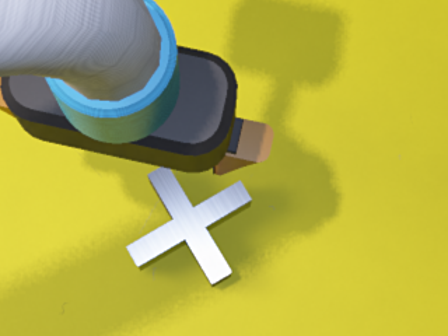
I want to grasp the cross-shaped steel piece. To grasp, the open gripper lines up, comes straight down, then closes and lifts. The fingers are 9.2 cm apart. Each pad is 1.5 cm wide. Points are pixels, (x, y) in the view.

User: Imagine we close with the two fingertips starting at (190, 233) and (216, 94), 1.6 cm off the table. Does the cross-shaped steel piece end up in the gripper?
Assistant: No.
